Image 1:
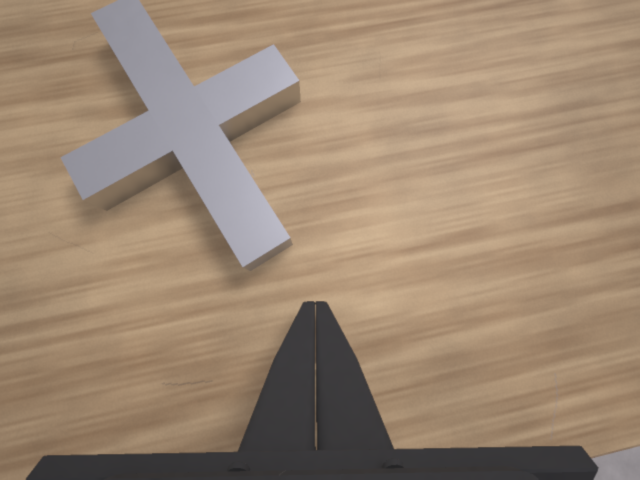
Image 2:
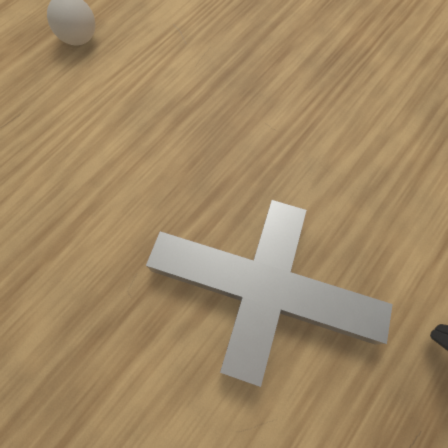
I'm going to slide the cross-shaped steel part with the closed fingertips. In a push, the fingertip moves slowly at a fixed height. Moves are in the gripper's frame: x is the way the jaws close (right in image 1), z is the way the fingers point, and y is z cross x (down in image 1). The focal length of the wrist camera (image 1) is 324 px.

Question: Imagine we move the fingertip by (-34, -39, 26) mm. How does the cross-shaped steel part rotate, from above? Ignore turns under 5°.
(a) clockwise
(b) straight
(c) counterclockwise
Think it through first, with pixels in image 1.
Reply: The push goes from (315, 303) to (246, 208).
In image 1, it goes mostly up.
The center of mass is at (190, 127).
The push's line passes through the center of mass.
Pushing up, through the center of mass, slides it with almost no turn.
Answer: b
